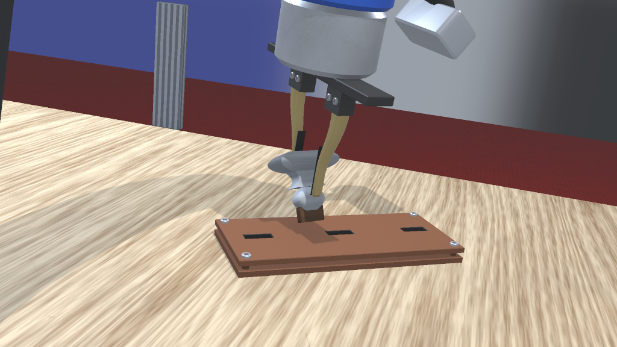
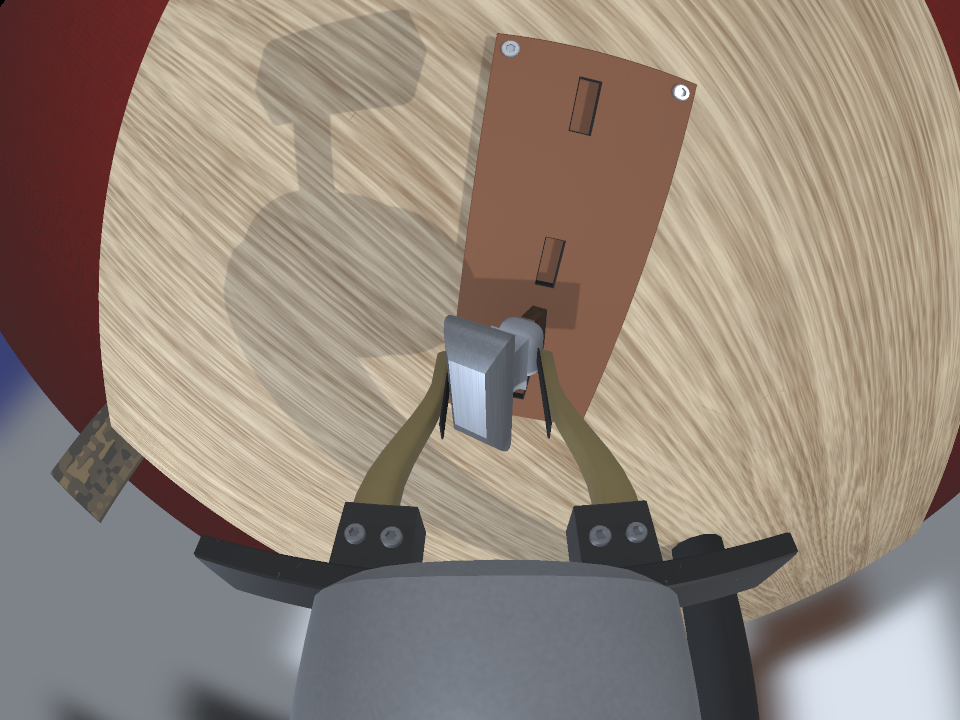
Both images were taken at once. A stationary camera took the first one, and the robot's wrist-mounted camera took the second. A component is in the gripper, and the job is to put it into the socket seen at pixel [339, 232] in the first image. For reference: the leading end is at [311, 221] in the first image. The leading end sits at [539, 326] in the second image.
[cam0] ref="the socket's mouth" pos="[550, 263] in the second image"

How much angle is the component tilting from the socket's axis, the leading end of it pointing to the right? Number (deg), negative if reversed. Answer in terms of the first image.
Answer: +14
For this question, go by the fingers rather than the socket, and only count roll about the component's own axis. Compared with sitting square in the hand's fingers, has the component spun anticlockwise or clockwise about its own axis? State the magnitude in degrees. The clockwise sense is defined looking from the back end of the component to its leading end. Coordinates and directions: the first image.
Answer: 0°
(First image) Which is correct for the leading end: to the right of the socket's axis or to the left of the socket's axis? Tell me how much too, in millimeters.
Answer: 20.8 mm left
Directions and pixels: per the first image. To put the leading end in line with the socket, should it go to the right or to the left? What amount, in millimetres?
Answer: 20.8 mm right
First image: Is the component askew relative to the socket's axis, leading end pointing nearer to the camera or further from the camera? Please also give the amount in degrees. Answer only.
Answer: 21° nearer
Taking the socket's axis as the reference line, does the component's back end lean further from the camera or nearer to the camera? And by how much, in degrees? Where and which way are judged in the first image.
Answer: 21° further
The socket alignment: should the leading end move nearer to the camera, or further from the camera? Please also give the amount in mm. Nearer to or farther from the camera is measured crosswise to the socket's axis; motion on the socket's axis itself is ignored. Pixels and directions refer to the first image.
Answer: 10.4 mm further
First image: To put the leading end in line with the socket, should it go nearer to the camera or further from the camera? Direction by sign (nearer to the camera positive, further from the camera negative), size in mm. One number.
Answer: -10.4
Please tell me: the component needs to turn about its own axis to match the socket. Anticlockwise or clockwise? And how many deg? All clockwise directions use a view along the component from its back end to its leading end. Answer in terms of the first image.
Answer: 9° clockwise
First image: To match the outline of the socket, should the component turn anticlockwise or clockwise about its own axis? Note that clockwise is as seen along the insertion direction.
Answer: Clockwise
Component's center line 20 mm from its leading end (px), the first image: [307, 193]
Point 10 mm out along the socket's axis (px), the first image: [341, 219]
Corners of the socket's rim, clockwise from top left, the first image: [325, 231], [350, 230], [354, 233], [329, 234]
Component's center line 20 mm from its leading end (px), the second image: [514, 352]
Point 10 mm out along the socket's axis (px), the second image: [550, 273]
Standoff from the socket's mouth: 9.6 mm
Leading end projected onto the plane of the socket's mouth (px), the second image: [539, 314]
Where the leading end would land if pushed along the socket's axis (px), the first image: [309, 234]
